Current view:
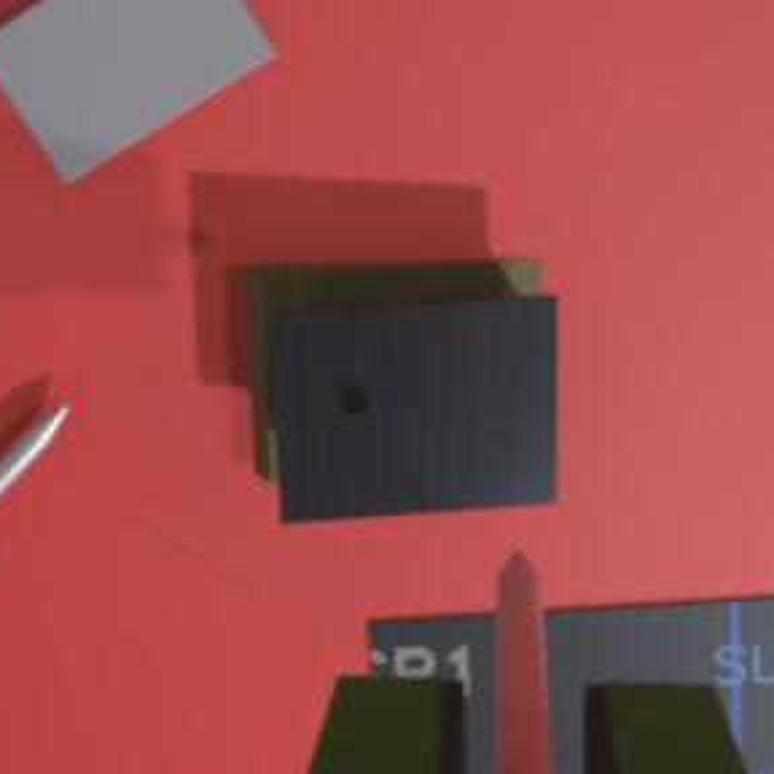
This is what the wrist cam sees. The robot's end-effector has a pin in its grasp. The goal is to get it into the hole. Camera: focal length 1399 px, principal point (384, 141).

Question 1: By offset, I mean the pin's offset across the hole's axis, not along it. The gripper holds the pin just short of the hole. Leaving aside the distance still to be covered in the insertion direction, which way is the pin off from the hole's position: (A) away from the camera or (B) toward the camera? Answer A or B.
B

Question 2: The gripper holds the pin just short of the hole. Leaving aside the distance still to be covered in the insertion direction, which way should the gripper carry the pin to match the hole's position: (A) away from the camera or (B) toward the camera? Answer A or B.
A

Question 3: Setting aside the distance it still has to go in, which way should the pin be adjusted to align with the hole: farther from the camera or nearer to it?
Farther

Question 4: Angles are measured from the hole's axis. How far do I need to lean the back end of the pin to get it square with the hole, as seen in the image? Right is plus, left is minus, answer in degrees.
10°

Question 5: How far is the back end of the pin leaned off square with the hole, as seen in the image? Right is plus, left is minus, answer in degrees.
-10°

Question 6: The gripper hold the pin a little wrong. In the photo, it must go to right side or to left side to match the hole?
Left side

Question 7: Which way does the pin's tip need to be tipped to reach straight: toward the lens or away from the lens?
Toward the lens, by 3°.
